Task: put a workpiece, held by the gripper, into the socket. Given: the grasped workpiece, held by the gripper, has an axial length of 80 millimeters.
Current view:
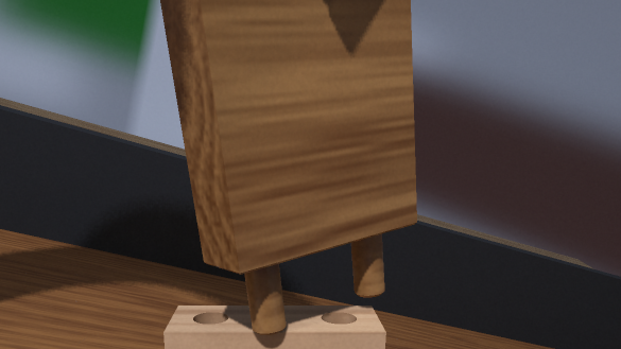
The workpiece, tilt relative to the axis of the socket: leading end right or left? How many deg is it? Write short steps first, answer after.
Leading end at [322, 310]
50 mm back along its center line: [296, 34]
If it were straight, that would be at [331, 32]
The difference has a component of 34.4 px left
At about 5.91 px/mm, that's 34.4 / 5.91 = 5.8 mm
Its back end leans asin(5.8 / 50) = 7° that way, so its leading end points right
So: Right, 7 degrees
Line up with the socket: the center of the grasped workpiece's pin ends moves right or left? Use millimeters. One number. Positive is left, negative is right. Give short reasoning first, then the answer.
Leading end at [322, 310], socket at [274, 318]
Gap along the axis ≈ 1.7 mm
Pushed straight in, it lands at [322, 318]
Its miss has a component of 47.6 px right
Scale that way ≈ 4.96 px/mm
Offset = 47.6 / 4.96 = 9.6 mm
So: 9.6
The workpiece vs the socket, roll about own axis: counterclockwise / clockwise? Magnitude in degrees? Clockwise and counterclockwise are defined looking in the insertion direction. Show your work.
Across its leading end, its midline runs from [255, 334] to [380, 289]
Matched to the socket, that would run from [243, 319] to [402, 301]
So it's rolled about 34° counterclockwise
So: Counterclockwise, 34 degrees
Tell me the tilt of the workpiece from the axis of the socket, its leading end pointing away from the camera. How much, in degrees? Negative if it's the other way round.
1
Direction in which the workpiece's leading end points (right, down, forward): [0.12, 0.94, 0.32]
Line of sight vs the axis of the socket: 70 degrees
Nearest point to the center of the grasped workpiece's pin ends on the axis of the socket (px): [274, 309]
